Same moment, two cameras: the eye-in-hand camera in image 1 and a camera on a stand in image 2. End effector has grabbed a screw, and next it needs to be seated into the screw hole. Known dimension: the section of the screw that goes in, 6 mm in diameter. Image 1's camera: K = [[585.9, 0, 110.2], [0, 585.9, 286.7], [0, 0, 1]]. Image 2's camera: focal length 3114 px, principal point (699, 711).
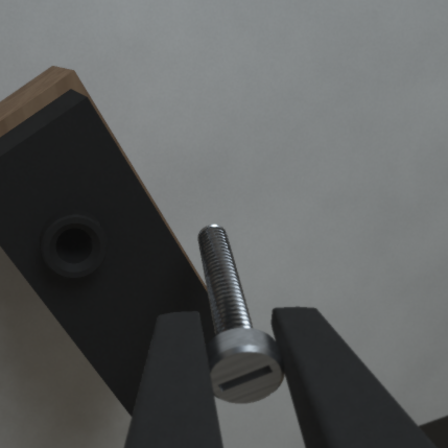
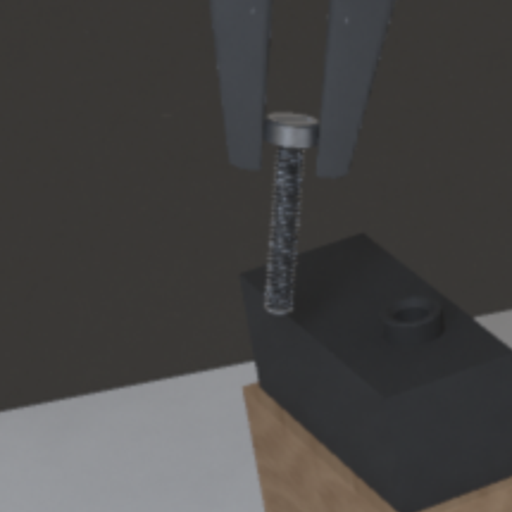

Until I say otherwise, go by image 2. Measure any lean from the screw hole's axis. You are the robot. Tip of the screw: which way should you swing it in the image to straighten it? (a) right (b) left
a

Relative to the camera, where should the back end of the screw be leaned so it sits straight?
Toward the camera

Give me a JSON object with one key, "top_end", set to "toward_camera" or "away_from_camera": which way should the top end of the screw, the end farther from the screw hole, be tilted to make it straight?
{"top_end": "toward_camera"}

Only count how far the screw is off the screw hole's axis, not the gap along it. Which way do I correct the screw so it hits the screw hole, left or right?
right

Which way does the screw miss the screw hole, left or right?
left

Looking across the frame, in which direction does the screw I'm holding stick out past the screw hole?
To the left.
